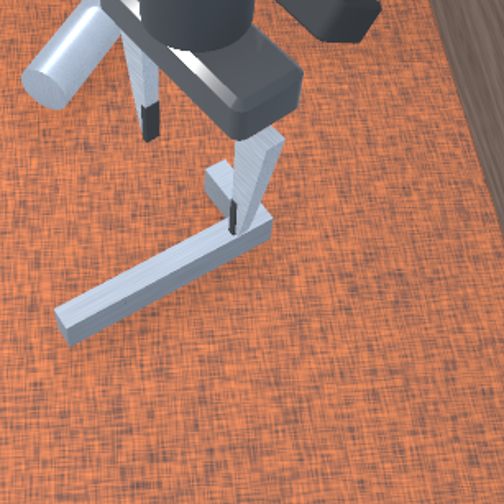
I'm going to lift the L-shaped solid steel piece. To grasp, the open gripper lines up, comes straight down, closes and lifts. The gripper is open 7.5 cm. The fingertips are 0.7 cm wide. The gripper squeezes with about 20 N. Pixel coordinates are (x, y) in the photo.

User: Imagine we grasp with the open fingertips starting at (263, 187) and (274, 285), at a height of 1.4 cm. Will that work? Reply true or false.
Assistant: false
